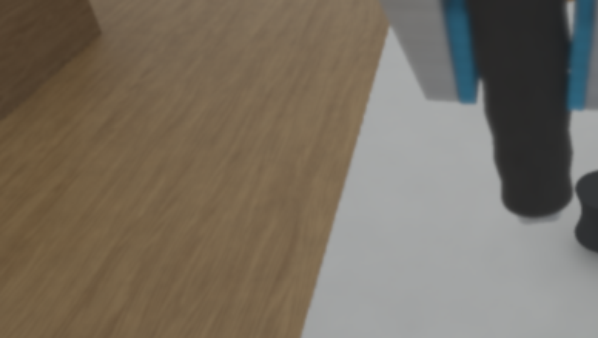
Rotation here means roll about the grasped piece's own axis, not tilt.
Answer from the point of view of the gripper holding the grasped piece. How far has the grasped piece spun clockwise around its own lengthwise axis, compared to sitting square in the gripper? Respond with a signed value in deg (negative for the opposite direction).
-9
